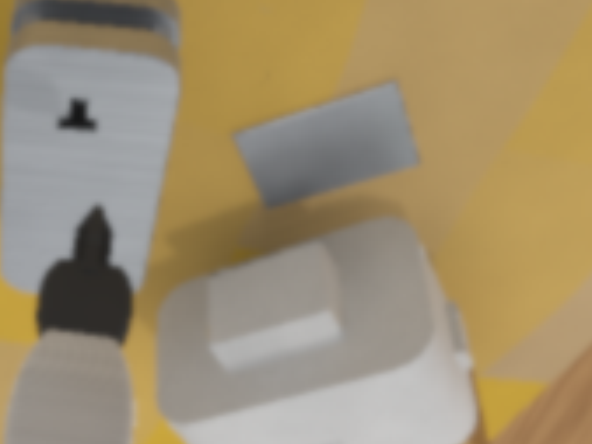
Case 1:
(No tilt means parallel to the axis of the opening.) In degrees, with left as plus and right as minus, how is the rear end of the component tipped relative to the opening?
+3°
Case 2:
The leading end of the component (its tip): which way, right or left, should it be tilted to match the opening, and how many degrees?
Left, 3°
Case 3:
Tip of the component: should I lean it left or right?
Left.
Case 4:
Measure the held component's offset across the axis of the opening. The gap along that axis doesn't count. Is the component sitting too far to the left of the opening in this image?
No
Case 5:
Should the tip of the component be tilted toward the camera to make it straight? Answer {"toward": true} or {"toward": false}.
{"toward": true}
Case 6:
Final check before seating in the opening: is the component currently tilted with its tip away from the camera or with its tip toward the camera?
It is tilted with its tip 5° away from the camera.
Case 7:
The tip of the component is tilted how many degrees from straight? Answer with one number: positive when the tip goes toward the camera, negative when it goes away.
-5°
